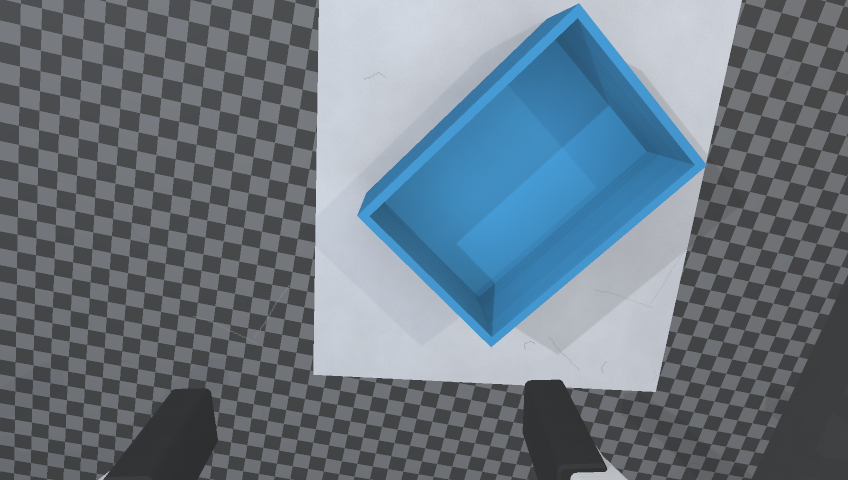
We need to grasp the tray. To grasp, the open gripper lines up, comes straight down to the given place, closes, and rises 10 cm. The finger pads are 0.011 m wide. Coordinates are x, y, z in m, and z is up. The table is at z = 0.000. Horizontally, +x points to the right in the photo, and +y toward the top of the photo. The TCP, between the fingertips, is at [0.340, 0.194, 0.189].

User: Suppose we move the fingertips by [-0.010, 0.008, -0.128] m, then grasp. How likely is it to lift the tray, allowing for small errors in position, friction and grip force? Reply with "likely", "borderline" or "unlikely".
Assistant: unlikely

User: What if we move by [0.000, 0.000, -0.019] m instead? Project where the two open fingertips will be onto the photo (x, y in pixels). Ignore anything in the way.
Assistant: [242, 370] and [507, 363]

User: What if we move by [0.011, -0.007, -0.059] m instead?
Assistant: [315, 324] and [519, 319]

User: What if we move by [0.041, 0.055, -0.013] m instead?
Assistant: [403, 152] and [714, 148]

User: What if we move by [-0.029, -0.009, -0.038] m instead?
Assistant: [163, 364] and [395, 359]

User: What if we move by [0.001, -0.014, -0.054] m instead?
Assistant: [282, 354] and [490, 349]

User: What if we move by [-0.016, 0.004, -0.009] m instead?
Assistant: [154, 378] and [446, 371]

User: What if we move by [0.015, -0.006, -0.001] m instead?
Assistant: [286, 433] and [585, 425]

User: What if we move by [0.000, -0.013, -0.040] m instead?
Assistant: [268, 374] and [494, 369]
